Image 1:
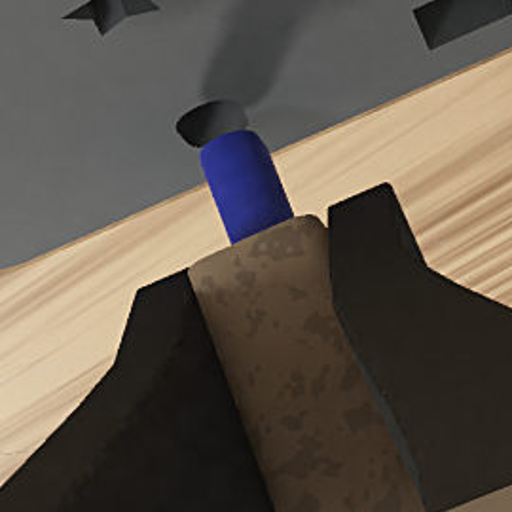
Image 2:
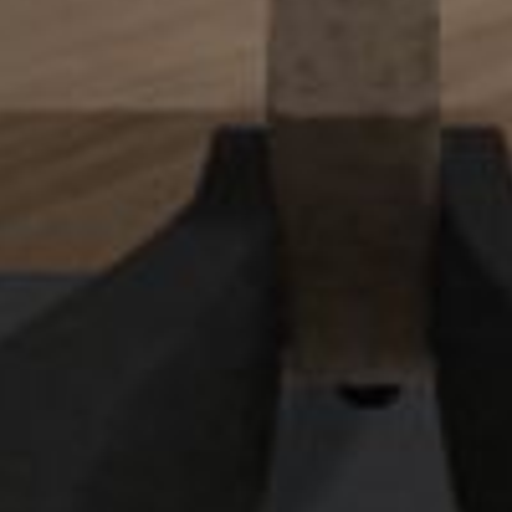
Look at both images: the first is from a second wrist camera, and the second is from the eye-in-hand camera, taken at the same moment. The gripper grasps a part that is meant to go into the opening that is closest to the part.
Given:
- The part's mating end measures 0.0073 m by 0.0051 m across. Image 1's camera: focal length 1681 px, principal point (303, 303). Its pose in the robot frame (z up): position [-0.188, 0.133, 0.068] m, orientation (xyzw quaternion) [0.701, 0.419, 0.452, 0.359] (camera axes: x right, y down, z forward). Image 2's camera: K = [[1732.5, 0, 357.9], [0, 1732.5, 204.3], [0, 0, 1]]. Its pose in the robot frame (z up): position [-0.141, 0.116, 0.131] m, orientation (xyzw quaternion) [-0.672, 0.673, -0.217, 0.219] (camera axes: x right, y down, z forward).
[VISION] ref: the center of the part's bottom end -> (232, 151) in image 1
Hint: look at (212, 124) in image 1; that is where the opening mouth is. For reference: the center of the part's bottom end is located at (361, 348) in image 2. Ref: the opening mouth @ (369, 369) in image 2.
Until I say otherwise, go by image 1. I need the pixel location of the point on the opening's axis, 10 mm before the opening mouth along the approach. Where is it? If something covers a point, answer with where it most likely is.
(253, 234)
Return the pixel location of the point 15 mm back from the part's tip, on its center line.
(298, 320)
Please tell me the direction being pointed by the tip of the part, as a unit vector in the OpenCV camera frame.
[-0.34, -0.88, 0.33]
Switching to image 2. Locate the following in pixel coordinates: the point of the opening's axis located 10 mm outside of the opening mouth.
(370, 303)
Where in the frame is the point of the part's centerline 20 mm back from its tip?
(358, 202)
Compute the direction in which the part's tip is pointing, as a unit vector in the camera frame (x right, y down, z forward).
[0.01, 0.59, 0.81]
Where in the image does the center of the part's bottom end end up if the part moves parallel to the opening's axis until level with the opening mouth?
(361, 365)
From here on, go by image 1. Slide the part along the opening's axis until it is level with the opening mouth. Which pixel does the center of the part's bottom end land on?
(221, 122)
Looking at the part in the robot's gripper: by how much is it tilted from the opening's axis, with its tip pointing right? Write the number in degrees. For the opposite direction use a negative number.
-1
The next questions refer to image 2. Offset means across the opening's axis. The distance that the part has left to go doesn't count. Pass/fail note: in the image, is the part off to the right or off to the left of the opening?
Off to the left
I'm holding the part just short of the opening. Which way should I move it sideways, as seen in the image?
Right.
